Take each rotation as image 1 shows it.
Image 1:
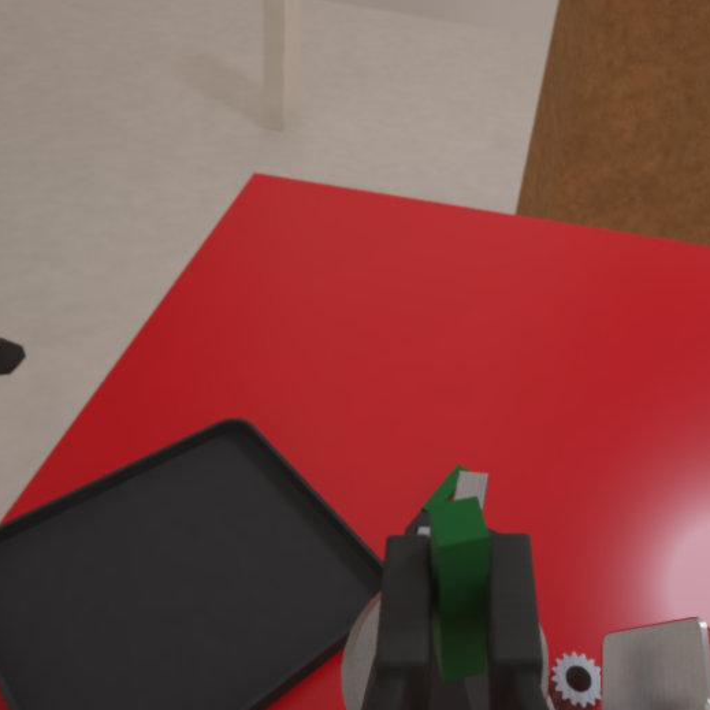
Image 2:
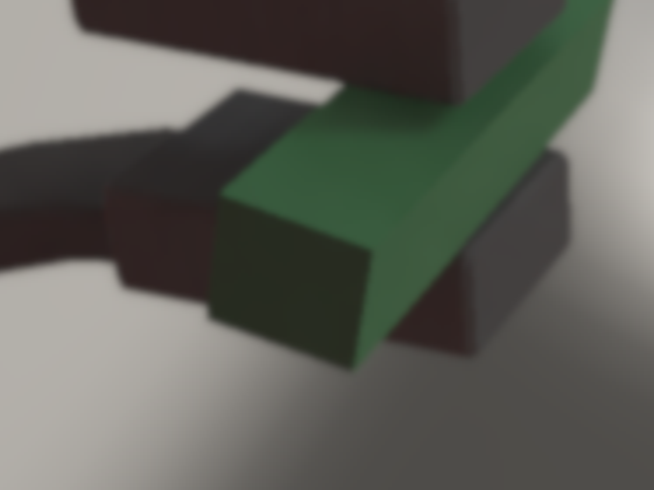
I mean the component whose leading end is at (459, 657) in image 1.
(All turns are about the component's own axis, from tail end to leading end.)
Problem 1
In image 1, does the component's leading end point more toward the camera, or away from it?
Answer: Away

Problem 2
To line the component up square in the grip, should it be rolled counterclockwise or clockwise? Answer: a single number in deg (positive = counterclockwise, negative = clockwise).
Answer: -12
